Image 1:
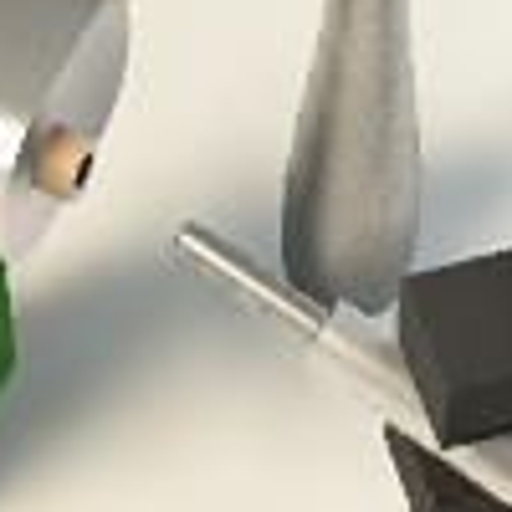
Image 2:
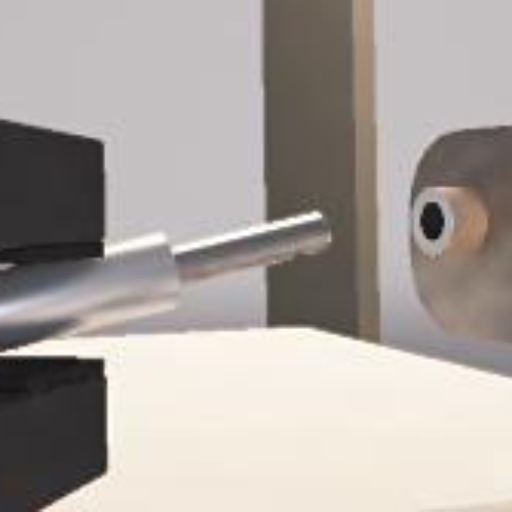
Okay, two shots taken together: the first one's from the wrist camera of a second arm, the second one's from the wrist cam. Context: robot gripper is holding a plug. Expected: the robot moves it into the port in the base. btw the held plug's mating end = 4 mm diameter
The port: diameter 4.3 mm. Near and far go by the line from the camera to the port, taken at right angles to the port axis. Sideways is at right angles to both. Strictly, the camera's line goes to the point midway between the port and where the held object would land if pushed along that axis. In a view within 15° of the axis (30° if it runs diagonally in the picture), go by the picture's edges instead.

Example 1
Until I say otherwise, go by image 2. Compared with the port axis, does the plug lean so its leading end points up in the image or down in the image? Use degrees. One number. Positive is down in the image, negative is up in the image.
-11
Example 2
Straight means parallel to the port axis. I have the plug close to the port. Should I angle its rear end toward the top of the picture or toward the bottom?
Top
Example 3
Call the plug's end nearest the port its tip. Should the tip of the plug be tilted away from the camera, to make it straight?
Yes
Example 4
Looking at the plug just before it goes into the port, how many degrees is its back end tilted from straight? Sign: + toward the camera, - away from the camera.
-7°
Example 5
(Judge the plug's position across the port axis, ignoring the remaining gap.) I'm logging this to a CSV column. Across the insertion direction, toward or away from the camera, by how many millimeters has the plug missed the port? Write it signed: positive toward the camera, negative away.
-2
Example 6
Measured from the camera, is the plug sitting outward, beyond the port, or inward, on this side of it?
Outward
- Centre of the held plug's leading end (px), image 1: (179, 233)
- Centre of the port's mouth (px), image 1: (83, 171)
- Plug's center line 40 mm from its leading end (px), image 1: (509, 458)
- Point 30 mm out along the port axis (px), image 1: (338, 277)
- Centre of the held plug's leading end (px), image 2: (325, 230)
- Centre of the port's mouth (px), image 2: (432, 221)
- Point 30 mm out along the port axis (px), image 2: (184, 227)
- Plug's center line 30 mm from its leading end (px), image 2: (46, 299)
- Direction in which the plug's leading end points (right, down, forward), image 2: [0.87, -0.19, 0.46]
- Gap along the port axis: 13 mm
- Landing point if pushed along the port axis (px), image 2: (421, 227)
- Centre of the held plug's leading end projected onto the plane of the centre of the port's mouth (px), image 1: (75, 189)
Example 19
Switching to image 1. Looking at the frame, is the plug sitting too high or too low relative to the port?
Too low
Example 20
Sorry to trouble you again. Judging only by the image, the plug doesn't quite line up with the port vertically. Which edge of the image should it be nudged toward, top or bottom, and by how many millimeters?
Top, 2 mm
